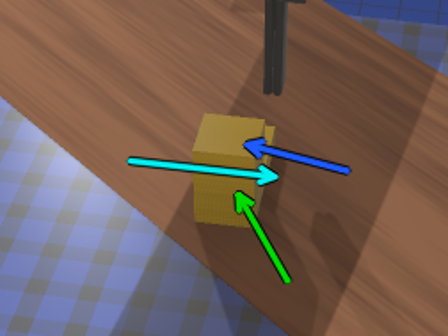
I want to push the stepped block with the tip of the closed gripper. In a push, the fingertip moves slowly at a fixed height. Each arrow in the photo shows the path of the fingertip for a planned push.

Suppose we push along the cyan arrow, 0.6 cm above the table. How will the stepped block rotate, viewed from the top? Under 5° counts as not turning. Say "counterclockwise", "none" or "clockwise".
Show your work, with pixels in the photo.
The push goes from (130, 160) to (274, 176).
In the photo, it goes mostly right.
The center of mass is at (232, 166). Projected to the push's height, it's at (232, 185).
The push's line passes above the center of mass.
Pushing right, above the center of mass, turns it clockwise.
Answer: clockwise
